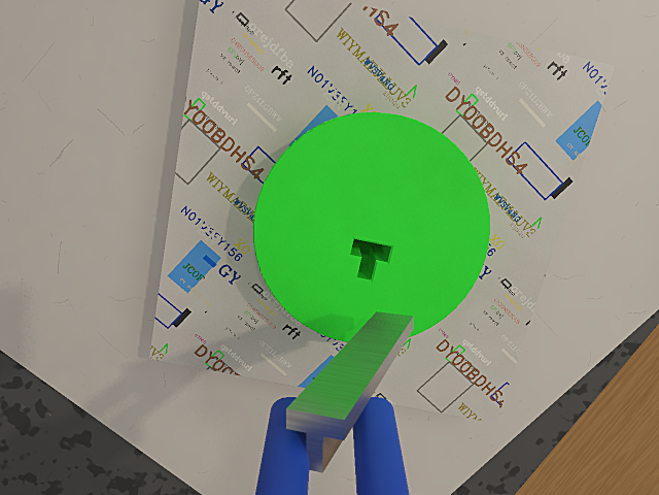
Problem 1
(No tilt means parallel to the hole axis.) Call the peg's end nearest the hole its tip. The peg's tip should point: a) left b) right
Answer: a
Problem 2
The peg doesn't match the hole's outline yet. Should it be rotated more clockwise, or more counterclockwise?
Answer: It should be rotated more clockwise.
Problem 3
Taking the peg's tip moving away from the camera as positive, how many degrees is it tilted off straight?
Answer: 11°
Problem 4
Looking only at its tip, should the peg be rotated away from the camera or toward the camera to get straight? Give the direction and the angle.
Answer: Toward the camera, 11°
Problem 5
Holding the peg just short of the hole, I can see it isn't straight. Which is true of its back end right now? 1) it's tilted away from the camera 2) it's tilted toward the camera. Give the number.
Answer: 2
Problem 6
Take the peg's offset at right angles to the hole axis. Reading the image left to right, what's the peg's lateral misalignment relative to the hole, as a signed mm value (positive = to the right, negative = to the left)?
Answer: +2 mm
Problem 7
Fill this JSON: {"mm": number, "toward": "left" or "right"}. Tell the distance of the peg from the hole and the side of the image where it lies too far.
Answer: {"mm": 2, "toward": "right"}
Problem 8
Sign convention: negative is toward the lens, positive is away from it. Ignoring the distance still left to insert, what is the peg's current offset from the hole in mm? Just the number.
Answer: 20
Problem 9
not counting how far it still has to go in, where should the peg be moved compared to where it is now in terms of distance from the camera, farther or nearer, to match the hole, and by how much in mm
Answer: nearer, 20 mm
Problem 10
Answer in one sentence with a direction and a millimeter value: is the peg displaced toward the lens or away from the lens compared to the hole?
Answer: It is displaced 20 mm away from the lens.
